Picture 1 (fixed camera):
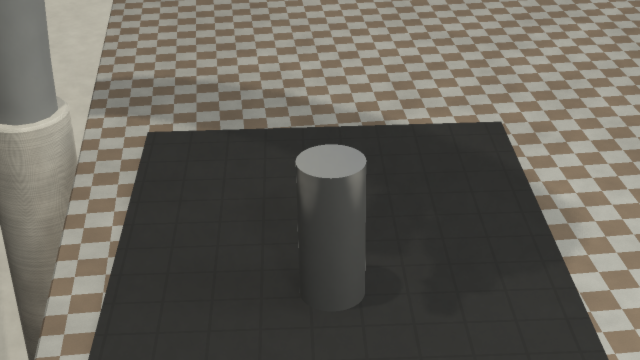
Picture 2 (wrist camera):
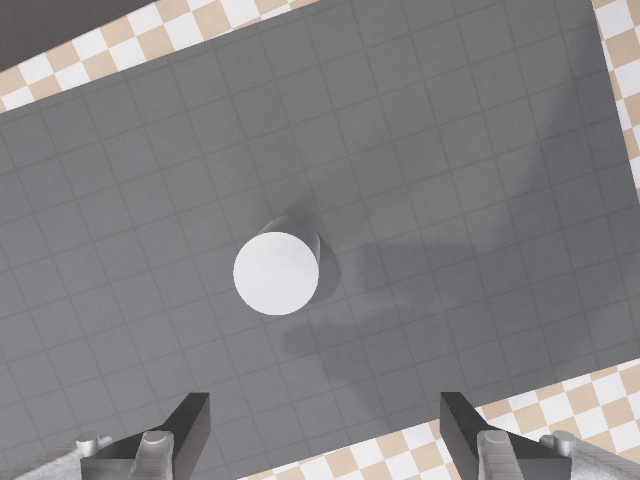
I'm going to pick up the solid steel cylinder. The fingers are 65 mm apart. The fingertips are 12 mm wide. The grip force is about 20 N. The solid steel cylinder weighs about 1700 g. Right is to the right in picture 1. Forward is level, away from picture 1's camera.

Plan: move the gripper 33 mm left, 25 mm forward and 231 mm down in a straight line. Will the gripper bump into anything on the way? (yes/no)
yes
